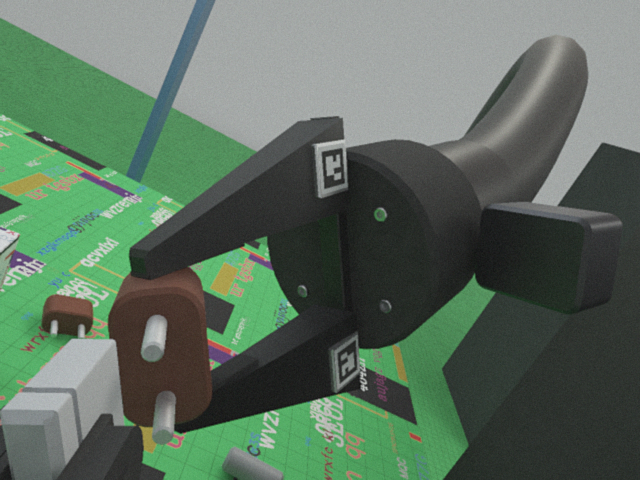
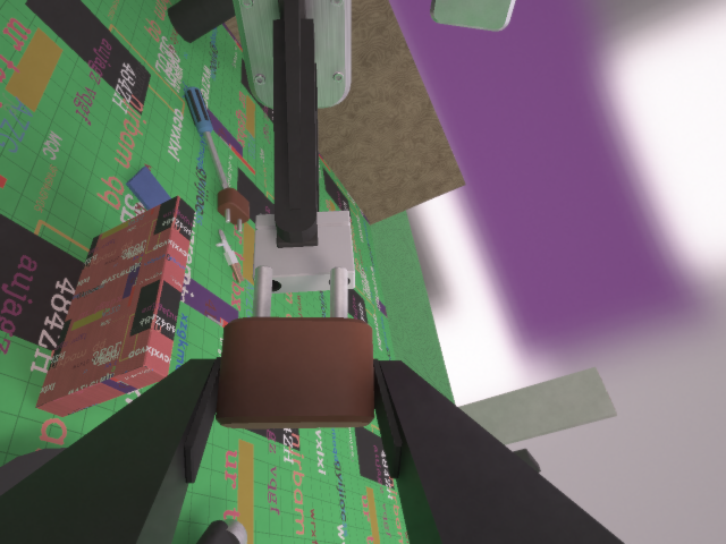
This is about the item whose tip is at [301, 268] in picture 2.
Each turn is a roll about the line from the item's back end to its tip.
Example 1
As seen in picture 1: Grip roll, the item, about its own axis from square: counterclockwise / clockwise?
Clockwise
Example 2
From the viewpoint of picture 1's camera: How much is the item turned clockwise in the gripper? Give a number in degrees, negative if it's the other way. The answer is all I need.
3
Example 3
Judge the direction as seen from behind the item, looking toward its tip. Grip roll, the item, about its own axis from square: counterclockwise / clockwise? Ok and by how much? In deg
Counterclockwise, 3 degrees
